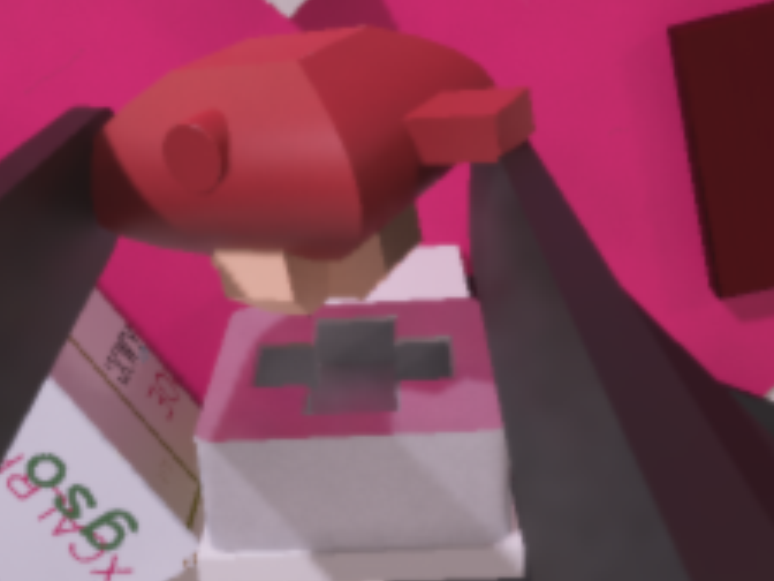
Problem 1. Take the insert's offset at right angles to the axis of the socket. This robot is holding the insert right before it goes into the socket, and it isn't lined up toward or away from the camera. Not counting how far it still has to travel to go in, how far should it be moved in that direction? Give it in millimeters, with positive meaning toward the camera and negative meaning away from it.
-10.1 mm
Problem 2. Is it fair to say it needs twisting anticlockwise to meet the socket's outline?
Yes
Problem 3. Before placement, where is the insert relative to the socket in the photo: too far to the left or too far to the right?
It's too far to the left.
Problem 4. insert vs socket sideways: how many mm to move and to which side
3.1 mm, right
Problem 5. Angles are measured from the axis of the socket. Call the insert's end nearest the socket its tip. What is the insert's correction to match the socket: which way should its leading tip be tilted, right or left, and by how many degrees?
Left, 7 degrees
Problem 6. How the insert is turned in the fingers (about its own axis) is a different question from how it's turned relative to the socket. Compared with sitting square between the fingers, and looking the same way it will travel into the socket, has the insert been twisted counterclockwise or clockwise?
clockwise
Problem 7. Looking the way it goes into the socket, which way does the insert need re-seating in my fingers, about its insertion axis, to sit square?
Counterclockwise
